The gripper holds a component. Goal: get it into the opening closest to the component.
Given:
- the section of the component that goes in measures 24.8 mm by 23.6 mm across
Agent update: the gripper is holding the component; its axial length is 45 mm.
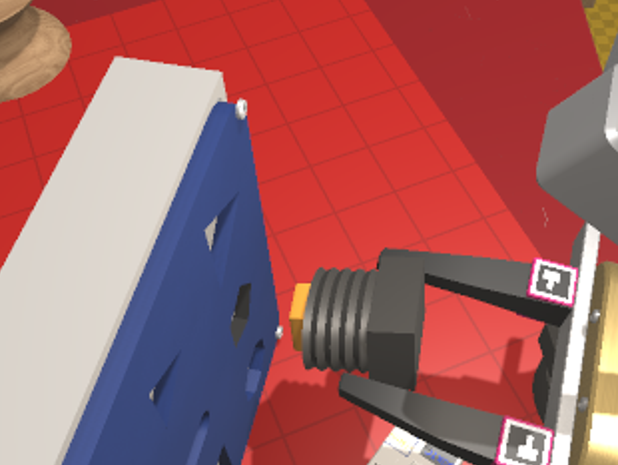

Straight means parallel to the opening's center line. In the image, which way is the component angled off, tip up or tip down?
Tip down
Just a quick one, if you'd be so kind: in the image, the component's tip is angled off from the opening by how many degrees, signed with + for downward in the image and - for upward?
+8°
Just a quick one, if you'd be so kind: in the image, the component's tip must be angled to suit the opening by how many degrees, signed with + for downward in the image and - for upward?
-8°
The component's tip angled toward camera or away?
away
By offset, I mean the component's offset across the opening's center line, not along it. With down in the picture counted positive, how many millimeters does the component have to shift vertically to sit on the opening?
3 mm
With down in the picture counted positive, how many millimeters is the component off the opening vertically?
-3 mm
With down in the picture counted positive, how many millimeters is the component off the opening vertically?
-3 mm
